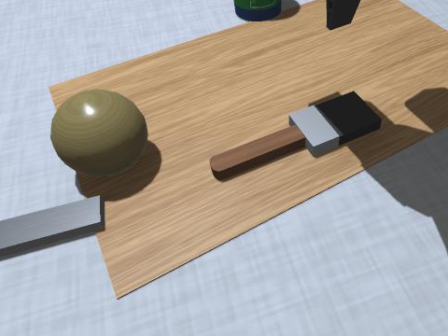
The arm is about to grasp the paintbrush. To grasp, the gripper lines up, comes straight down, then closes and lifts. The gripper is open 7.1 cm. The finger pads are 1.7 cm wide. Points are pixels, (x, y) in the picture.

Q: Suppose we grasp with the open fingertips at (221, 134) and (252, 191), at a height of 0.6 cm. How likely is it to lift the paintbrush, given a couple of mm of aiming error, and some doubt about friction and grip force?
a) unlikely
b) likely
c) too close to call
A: b
